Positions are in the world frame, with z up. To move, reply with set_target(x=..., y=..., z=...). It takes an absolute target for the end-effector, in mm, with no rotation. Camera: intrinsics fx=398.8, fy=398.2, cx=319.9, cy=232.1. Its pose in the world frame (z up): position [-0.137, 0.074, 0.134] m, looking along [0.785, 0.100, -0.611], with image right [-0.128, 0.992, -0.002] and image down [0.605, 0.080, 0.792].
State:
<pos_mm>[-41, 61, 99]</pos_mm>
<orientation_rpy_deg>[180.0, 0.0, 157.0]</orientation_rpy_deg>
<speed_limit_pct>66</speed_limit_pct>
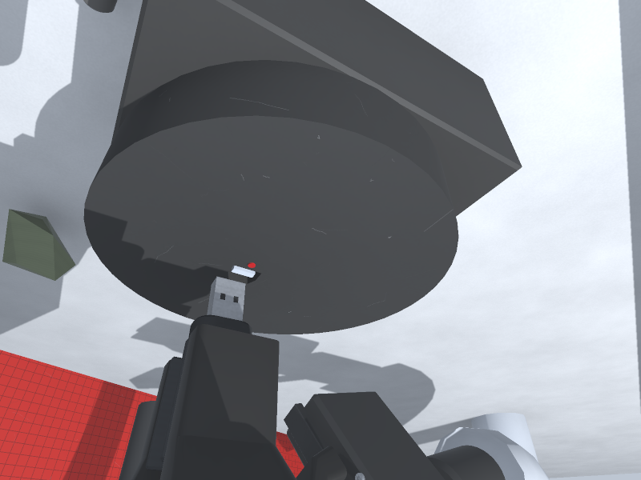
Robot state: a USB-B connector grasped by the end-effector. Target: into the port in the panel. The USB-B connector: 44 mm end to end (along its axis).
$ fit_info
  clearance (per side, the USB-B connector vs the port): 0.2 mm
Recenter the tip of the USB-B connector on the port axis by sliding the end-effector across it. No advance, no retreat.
set_target(x=-39, y=65, z=99)
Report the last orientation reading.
[180.0, 0.0, 157.0]
